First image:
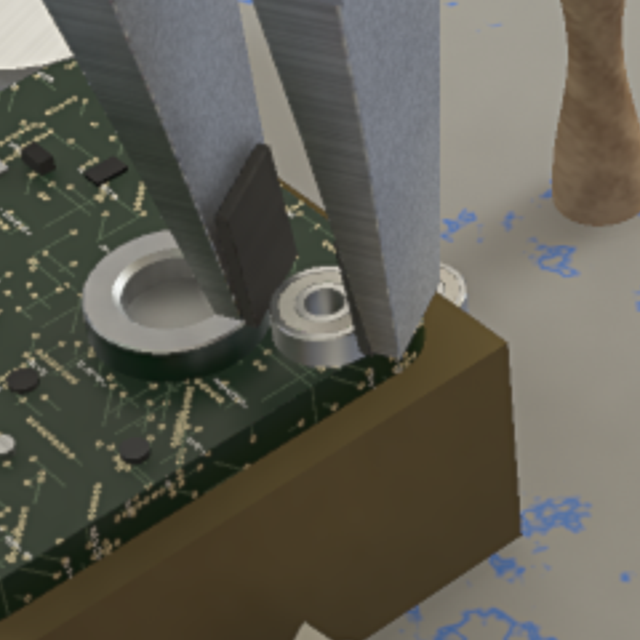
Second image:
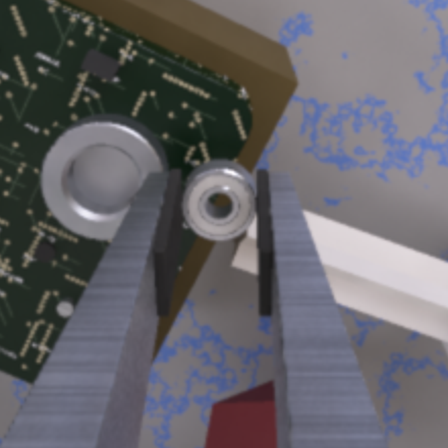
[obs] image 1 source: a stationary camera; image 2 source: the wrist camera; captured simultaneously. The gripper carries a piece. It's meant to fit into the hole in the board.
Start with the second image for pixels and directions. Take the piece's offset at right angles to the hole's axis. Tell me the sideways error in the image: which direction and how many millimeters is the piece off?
Right, 28.8 mm
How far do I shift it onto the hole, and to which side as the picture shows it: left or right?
28.8 mm to the left
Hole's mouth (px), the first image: (173, 287)
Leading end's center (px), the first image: (328, 329)
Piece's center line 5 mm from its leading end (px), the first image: (325, 306)
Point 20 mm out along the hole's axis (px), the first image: (157, 193)
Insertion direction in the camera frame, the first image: [0.09, 0.69, 0.72]
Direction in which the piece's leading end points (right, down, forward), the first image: [0.09, 0.69, 0.72]
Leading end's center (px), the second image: (220, 193)
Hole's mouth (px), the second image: (102, 182)
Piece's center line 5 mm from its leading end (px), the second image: (219, 204)
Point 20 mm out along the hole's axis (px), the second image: (78, 226)
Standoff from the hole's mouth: 1.1 mm
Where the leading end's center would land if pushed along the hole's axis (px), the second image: (220, 191)
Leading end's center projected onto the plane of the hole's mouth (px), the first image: (328, 334)
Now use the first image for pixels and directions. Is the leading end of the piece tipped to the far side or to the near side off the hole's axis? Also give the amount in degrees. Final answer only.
0°
